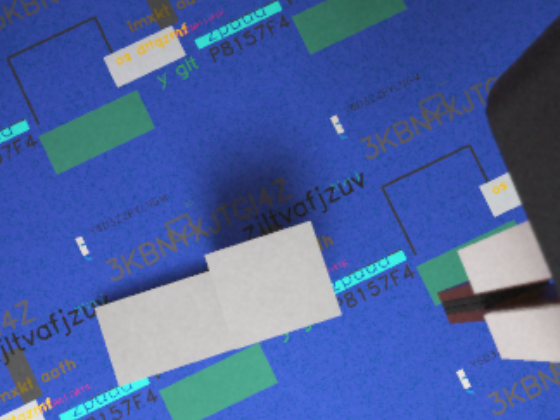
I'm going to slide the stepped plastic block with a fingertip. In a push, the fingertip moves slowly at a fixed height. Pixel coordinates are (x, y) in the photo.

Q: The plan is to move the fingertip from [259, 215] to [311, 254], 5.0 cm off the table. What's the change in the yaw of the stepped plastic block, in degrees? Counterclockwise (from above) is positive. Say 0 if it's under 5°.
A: -18

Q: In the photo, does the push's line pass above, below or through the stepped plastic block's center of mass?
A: Above it

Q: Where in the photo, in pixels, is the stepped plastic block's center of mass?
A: [251, 297]

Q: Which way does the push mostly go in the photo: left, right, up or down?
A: right
